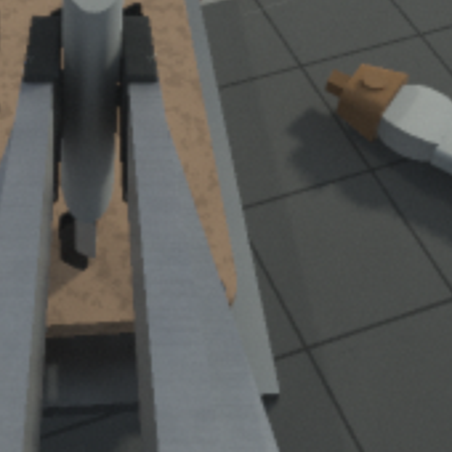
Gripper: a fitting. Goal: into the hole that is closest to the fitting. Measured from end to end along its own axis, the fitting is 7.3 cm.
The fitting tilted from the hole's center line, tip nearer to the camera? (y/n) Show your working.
Tip at (85, 231)
50 mm back along its center line: (90, 64)
If it were straight, that would be at (83, 72)
The difference has a component of 8.6 px further from the camera
At about 4.02 px/mm, that's 8.6 / 4.02 = 2.1 mm
Its top leans asin(2.1 / 50) = 2° that way, so its tip points nearer to the camera
Answer: Yes

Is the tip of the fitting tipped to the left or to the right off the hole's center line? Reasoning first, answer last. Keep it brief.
Tip at (85, 231)
50 mm back along its center line: (90, 64)
If it were straight, that would be at (83, 72)
The difference has a component of 7.3 px to the right
At about 5.5 px/mm, that's 7.3 / 5.5 = 1.3 mm
Its top leans asin(1.3 / 50) = 1° that way, so its tip points to the left
Answer: Left

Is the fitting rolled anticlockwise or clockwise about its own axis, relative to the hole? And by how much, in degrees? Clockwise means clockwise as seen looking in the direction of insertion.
4° clockwise

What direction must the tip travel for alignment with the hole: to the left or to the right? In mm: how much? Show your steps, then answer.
Tip at (85, 231), hole at (72, 237)
Gap along the axis ≈ 0.5 mm
Pushed straight in, it lands at (85, 232)
Its miss has a component of 13.1 px to the right
Scale that way ≈ 4.65 px/mm
Offset = 13.1 / 4.65 = 2.8 mm
Answer: 2.8 mm left

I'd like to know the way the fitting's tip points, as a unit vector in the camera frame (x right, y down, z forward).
[-0.02, 0.75, 0.66]

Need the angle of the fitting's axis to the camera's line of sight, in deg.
37

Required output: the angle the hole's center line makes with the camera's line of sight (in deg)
34

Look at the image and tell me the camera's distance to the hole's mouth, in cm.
22.2 cm

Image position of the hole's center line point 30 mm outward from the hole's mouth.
(70, 149)
